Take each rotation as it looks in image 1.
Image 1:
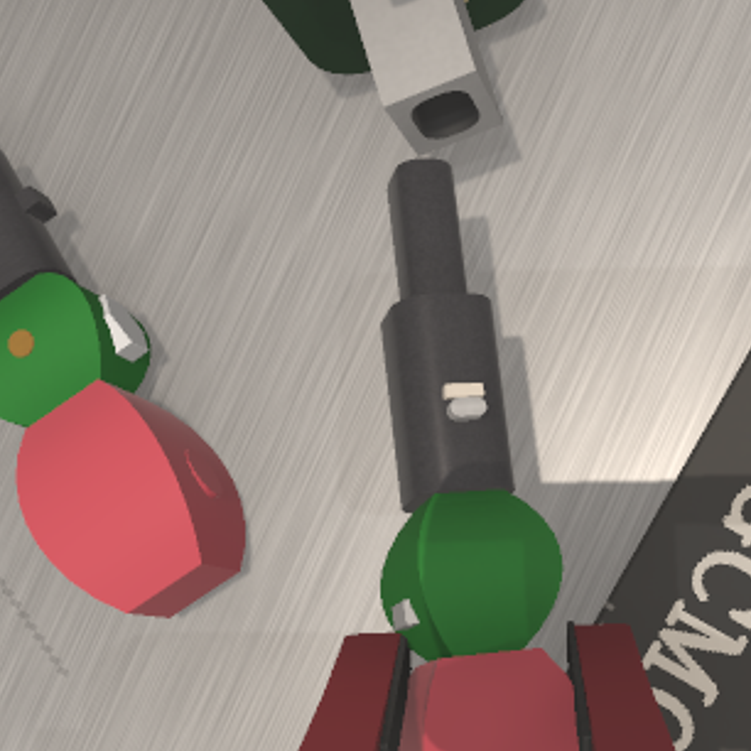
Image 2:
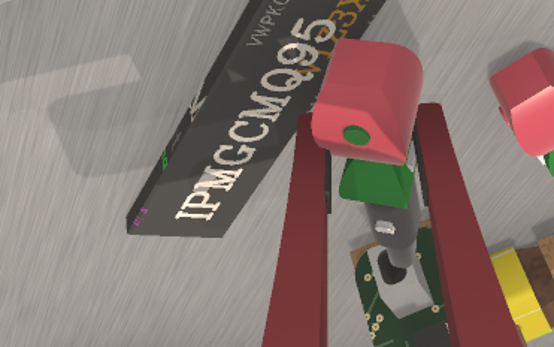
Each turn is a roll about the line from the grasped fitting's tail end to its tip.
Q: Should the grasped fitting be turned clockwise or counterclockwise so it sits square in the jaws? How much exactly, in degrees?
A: Counterclockwise, 17 degrees
